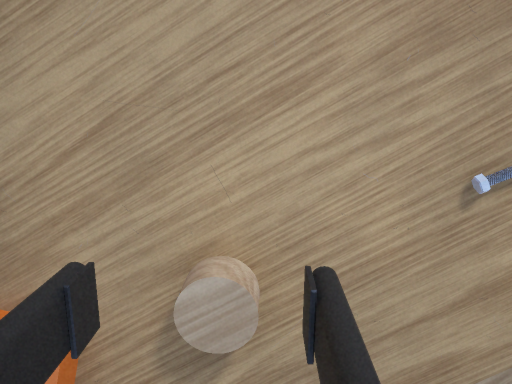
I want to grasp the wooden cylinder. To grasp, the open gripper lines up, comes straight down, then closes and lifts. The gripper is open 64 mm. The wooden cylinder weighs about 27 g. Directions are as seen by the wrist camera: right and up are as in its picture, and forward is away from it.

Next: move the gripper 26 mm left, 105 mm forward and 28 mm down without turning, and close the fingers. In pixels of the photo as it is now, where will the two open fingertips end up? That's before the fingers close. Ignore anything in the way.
(126, 295) and (236, 298)

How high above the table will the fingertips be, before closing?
9 mm

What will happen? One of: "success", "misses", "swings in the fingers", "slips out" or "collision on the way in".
collision on the way in
